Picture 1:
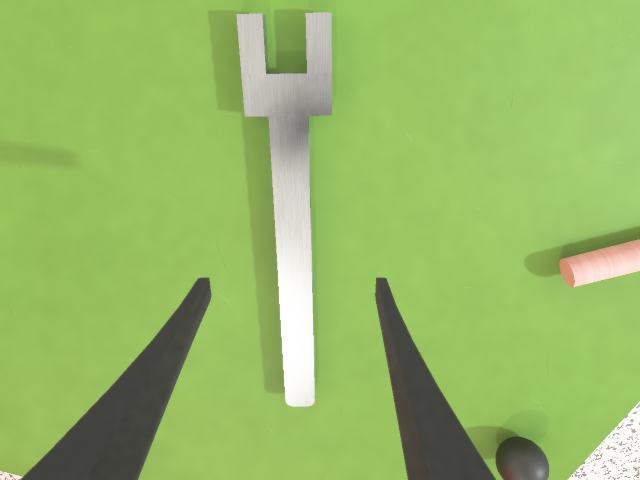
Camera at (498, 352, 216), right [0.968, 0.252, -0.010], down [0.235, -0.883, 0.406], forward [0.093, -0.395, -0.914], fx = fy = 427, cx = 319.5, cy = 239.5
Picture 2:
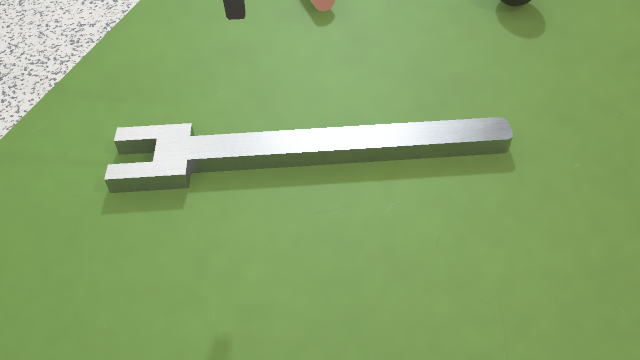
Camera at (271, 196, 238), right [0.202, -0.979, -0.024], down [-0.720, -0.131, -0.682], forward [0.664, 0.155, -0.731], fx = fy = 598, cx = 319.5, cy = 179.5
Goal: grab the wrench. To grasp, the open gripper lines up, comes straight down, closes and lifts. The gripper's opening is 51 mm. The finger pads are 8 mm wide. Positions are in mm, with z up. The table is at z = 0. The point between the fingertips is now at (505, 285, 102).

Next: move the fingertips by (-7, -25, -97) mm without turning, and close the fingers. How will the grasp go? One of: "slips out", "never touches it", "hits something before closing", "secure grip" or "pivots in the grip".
secure grip
